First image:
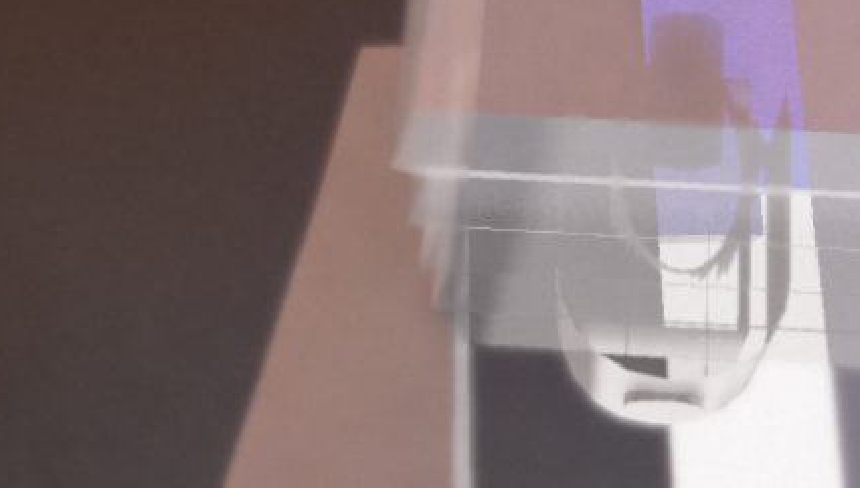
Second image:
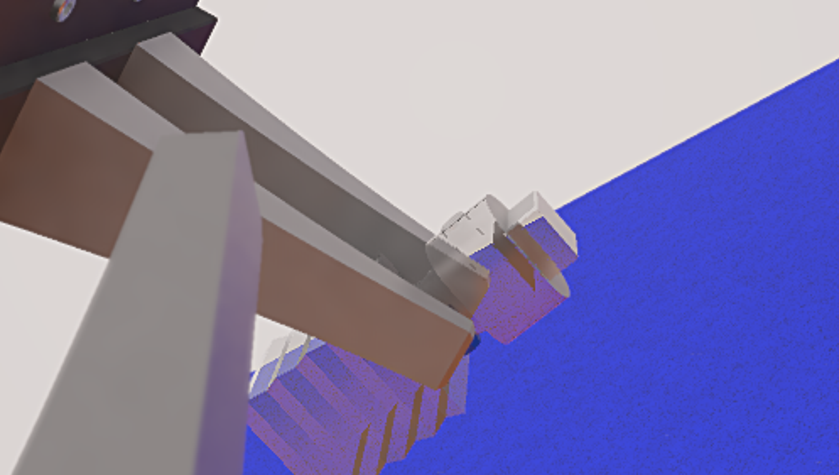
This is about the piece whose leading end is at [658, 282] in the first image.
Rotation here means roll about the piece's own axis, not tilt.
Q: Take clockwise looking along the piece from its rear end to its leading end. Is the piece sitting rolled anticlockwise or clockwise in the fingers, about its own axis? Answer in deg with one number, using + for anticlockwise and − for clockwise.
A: -6
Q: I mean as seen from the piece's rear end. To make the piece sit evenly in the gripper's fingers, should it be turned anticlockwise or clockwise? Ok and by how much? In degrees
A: Anticlockwise, 6°
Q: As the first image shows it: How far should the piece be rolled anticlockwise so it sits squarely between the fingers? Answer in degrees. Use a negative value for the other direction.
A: 6
